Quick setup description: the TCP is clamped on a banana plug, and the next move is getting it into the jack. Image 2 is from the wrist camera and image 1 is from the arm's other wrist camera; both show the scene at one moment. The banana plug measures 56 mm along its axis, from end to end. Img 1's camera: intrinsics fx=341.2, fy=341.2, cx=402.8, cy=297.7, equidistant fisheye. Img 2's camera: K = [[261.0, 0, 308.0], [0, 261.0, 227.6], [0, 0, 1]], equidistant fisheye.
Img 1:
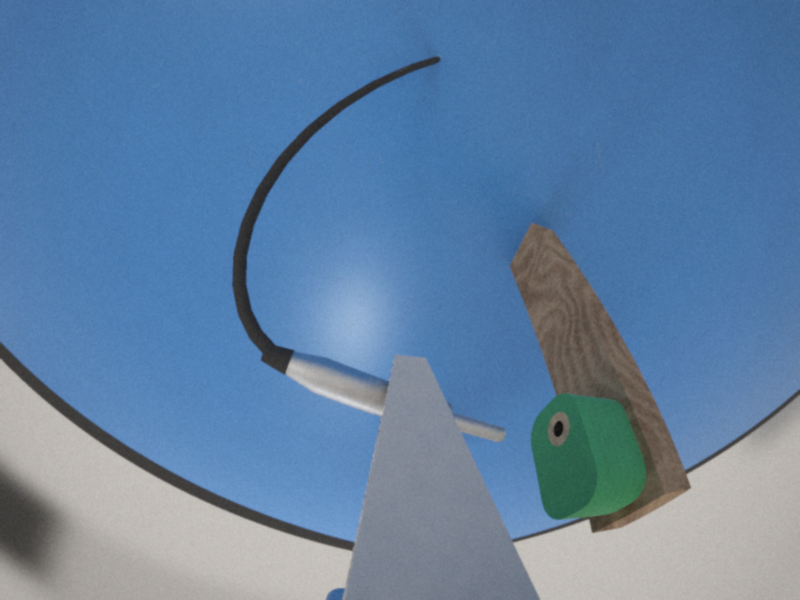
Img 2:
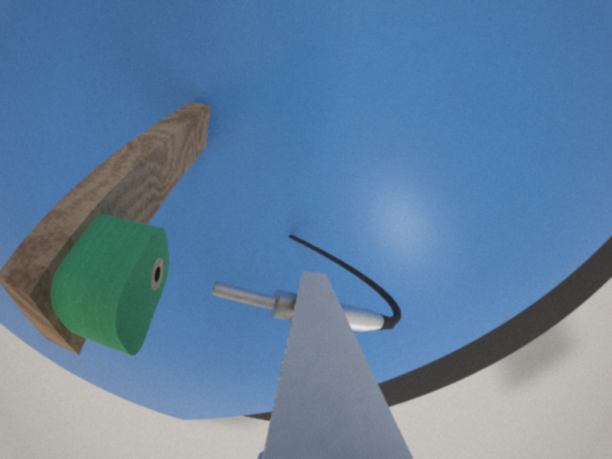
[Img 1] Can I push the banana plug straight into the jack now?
Not yet. Swing the banana plug's tail end 7.8° toward the bottom of the picture and 7.0° away from the viewer, pivoting on its tip. Move the banana plug 3 mm toward the top of the picture and 1 mm toward the viewer. Then slide it straight in.

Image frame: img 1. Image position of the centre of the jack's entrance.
(558, 428)

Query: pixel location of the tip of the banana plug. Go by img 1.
(502, 435)

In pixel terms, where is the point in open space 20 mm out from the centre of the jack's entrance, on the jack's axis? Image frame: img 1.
(497, 422)

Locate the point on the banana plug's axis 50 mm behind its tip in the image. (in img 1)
(314, 372)

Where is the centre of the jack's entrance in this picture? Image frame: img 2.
(157, 274)

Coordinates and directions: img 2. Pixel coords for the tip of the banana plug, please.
(212, 287)

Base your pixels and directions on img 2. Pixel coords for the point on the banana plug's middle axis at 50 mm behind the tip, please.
(365, 320)

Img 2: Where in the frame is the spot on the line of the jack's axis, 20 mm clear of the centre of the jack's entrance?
(222, 289)

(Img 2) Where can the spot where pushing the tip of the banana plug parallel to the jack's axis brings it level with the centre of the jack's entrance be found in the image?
(153, 273)

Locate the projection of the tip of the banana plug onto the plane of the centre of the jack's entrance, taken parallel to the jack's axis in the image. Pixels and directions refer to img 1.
(554, 439)

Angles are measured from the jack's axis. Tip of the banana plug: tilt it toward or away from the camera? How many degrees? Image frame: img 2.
Away, 9.7°

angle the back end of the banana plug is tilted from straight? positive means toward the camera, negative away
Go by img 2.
-9.7°

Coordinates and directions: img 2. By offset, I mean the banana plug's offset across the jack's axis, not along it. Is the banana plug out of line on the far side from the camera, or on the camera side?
On the camera side, 3 mm.

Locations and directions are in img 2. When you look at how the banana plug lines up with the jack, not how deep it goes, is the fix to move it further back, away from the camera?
Yes
